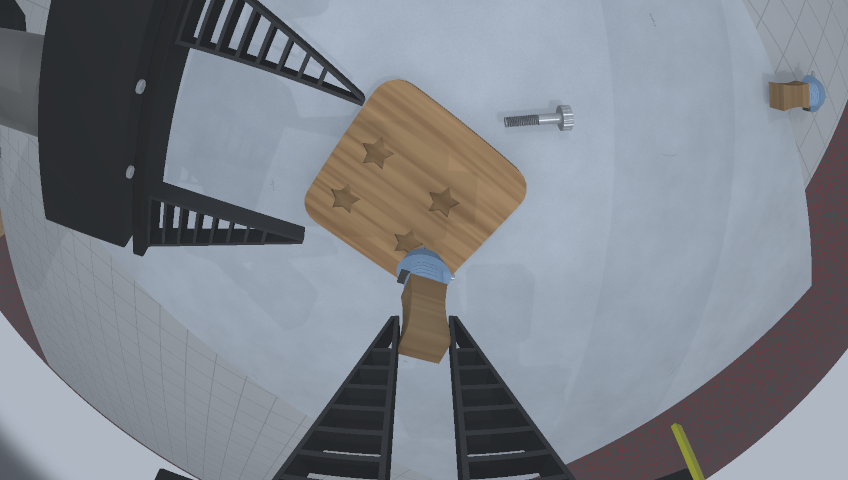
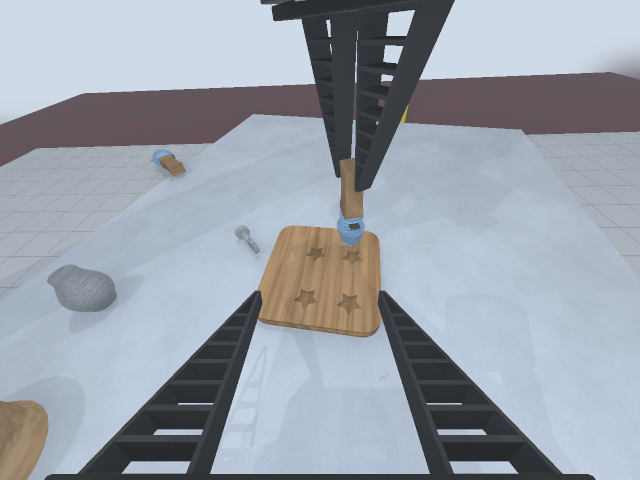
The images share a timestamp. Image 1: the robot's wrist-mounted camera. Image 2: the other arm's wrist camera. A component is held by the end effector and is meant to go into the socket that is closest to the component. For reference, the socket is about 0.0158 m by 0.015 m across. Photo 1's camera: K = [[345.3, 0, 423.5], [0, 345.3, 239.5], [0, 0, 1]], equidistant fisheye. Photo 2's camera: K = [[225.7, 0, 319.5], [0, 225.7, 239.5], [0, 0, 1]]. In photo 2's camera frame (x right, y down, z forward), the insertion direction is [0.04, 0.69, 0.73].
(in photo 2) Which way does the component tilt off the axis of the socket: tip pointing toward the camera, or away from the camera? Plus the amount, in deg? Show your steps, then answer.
If it were straight, the component would be seen about 43° from end-on
It's seen about 46° from end-on
Its tail end leans 46 - 43 = 3° away from the camera, so its tip points toward the camera
Final answer: Toward, 3°
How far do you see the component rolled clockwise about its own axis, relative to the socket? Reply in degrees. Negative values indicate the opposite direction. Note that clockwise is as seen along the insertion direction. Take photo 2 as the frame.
-17
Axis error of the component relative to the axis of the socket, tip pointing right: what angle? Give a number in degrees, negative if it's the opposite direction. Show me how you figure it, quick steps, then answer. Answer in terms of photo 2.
Tip at x=350, y=241
50 mm back along its center line: x=352, y=183
If it were straight, that would be at x=354, y=185
The difference has a component of 3.0 px left
At about 1.65 px/mm, that's 3.0 / 1.65 = 1.8 mm
Its tail end leans asin(1.8 / 50) = 2° that way, so its tip points right
Final answer: 2
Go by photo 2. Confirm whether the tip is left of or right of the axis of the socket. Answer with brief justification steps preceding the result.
Tip at x=350, y=241, socket at x=352, y=256
Gap along the axis ≈ 6.7 mm
Pushed straight in, it lands at x=349, y=247
Its miss has a component of 3.7 px left
Scale that way ≈ 1.3 px/mm
Offset = 3.7 / 1.3 = 2.8 mm
Final answer: Left
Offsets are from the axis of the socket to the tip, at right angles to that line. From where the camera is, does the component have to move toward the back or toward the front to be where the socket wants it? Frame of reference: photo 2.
front
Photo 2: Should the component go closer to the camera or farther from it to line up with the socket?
Closer
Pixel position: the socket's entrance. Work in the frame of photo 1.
x=407, y=243
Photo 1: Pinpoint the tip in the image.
x=423, y=256
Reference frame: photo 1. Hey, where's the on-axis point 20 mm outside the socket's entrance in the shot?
x=402, y=263
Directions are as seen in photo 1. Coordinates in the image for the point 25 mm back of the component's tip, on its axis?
x=423, y=284
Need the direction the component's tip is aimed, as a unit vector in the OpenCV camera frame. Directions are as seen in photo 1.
[0.00, -0.46, 0.89]
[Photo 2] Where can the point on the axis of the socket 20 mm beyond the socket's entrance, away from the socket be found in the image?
x=354, y=238
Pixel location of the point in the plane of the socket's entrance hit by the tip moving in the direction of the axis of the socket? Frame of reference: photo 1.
x=424, y=249
